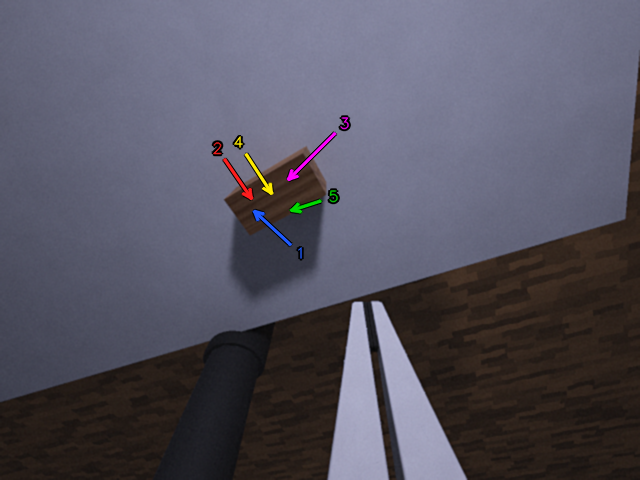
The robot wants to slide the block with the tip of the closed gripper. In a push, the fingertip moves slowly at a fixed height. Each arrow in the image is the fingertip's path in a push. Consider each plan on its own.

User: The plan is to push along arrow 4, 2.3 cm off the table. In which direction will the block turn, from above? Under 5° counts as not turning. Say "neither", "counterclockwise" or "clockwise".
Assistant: counterclockwise

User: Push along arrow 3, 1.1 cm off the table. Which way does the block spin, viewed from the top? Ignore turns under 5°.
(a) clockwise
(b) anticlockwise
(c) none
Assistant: c

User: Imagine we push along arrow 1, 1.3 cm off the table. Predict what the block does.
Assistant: It slides, and turns clockwise by about 15° (seen from above).

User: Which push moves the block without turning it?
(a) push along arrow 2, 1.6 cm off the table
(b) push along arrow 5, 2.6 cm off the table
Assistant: (b)
